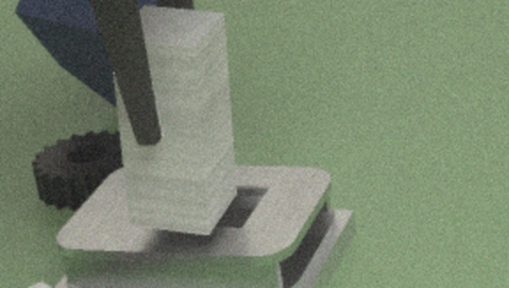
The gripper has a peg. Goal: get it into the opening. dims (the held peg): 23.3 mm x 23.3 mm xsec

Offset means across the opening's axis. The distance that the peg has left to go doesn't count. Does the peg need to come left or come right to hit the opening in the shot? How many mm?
Right, 9.2 mm
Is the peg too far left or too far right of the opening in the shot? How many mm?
Left, 9.2 mm
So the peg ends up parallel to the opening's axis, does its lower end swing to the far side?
no
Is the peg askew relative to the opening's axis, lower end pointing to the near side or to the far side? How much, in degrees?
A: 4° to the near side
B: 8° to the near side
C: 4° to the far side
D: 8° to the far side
C
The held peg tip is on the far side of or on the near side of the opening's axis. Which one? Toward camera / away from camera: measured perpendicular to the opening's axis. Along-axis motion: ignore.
near side
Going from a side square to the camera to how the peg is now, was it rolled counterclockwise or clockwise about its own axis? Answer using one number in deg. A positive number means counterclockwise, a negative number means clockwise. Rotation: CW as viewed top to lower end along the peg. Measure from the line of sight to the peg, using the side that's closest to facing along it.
-24
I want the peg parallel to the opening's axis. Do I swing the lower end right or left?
right
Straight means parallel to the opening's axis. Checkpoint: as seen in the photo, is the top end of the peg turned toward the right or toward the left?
right
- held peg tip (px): [184, 209]
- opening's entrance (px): [216, 205]
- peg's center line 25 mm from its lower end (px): [177, 131]
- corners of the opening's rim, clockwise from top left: [193, 184], [268, 187], [241, 226], [162, 223]
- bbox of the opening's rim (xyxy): [162, 184, 268, 226]
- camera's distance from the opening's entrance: 45.0 cm
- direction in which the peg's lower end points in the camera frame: [0.00, 0.88, 0.47]
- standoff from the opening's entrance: 4.1 mm
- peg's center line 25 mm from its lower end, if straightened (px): [169, 130]
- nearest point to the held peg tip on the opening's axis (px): [214, 192]
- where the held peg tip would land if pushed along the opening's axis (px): [186, 221]
